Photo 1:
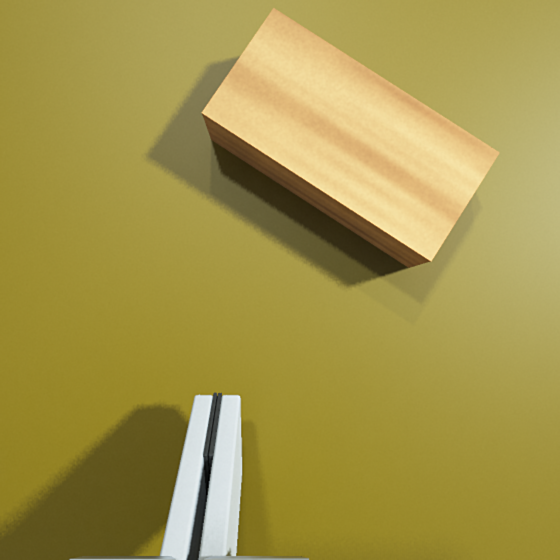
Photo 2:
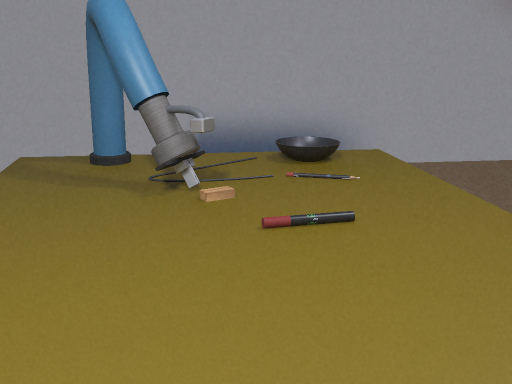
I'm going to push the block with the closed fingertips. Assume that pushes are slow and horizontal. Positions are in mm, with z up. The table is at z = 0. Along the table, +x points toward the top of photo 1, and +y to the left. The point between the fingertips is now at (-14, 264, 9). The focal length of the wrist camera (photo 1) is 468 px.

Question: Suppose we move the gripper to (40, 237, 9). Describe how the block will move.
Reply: It slides, and turns counterclockwise by about 20° (seen from above).

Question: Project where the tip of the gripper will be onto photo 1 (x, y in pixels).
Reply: (350, 172)
